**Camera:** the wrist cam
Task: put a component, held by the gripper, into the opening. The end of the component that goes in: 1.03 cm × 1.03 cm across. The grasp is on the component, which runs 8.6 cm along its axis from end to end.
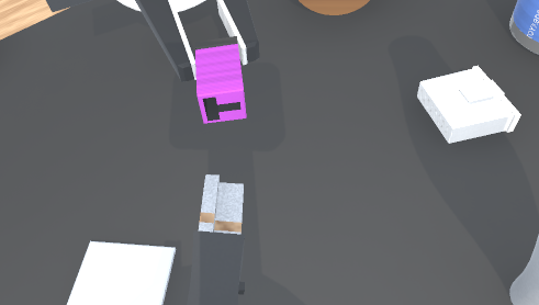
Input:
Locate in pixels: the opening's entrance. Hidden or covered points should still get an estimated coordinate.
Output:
(222, 107)
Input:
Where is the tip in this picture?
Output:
(225, 185)
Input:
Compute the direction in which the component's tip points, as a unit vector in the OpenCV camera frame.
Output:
[0.12, -0.78, 0.62]
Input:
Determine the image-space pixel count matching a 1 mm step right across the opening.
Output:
3.4
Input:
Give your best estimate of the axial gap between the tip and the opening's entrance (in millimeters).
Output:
23.8
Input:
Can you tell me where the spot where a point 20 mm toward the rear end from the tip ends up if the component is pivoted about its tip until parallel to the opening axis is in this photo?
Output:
(230, 256)
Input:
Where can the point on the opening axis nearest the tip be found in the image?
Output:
(228, 176)
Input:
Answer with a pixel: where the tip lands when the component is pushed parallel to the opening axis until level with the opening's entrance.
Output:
(219, 118)
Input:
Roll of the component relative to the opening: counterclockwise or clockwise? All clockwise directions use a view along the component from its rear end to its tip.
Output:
clockwise
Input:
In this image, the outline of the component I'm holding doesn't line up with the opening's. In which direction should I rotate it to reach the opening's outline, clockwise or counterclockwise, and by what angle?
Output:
Counterclockwise, 6°.
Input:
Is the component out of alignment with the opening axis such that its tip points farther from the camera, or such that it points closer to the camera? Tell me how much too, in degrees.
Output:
5 degrees farther
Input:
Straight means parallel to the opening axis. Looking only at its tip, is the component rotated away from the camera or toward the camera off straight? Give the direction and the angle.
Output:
Away from the camera, 5°
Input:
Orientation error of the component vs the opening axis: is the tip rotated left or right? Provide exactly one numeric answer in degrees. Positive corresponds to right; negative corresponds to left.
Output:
8
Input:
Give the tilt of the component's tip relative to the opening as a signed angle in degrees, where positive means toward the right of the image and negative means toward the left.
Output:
+8°
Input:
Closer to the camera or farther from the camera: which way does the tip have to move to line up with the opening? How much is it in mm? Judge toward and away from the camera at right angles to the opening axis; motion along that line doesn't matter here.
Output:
5.0 mm closer
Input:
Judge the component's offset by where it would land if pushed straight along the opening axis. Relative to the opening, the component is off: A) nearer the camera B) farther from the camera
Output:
B
